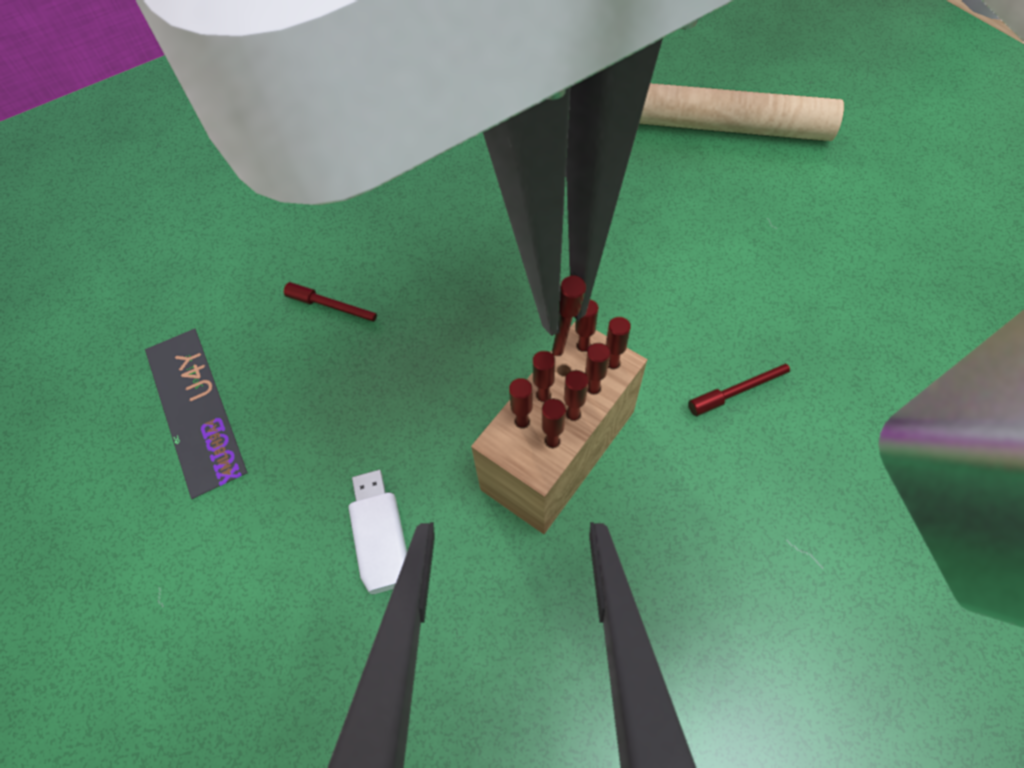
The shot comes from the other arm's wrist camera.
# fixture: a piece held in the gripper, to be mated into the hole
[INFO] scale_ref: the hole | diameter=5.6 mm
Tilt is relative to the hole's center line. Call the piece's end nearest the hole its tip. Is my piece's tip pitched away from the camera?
Yes.
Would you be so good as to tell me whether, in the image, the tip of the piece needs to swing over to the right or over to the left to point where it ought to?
It needs to swing 5° over to the right.
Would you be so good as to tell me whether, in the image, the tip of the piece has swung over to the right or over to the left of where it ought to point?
It has swung 5° over to the left.
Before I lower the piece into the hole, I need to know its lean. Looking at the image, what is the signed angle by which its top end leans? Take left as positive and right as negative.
-5°
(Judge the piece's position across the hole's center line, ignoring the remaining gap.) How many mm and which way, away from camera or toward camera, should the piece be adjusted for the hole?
3.2 mm toward the camera.
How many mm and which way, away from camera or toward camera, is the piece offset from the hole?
3.2 mm away from the camera.
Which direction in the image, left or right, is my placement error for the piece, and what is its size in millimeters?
Left, 2.8 mm
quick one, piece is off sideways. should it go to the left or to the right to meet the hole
to the right
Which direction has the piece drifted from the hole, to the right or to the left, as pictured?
It has drifted to the left.
